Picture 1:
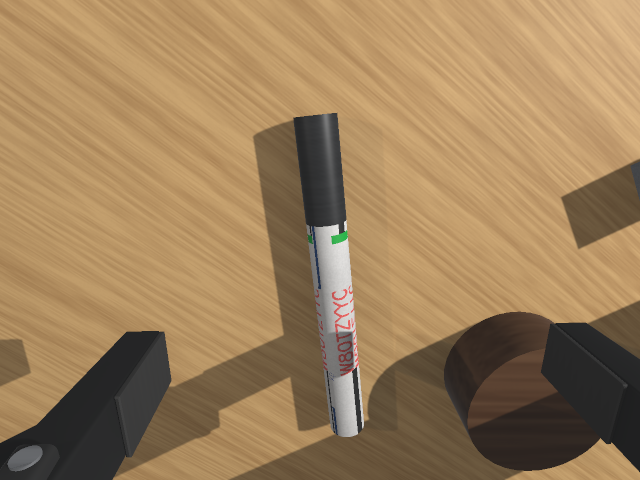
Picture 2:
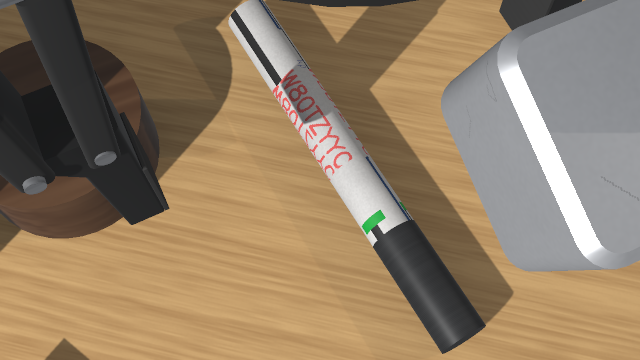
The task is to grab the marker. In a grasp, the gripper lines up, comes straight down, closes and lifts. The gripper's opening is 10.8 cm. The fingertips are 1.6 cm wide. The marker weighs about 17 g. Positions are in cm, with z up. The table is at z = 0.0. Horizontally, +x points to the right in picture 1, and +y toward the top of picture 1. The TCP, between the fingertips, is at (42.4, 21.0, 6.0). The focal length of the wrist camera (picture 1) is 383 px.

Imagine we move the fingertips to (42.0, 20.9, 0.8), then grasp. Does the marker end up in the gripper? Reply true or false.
true

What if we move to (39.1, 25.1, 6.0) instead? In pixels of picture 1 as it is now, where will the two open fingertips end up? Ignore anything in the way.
(15, 217) and (446, 211)

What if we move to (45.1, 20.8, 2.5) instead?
(273, 305) and (558, 299)

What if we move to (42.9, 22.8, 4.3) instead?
(198, 273) and (538, 268)

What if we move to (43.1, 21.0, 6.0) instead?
(194, 354) and (567, 346)

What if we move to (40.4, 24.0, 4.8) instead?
(101, 244) and (470, 238)

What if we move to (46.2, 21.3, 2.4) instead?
(303, 291) and (587, 286)
